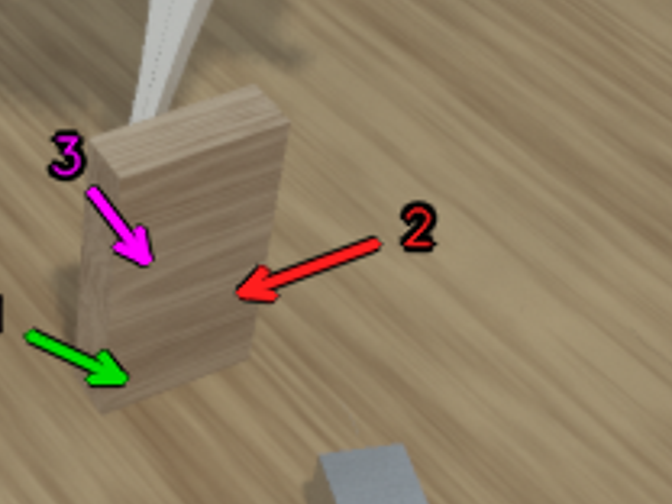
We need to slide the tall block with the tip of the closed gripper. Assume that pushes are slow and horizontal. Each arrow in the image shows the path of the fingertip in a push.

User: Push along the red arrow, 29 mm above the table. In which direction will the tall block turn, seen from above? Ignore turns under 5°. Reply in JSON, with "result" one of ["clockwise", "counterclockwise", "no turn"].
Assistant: {"result": "no turn"}
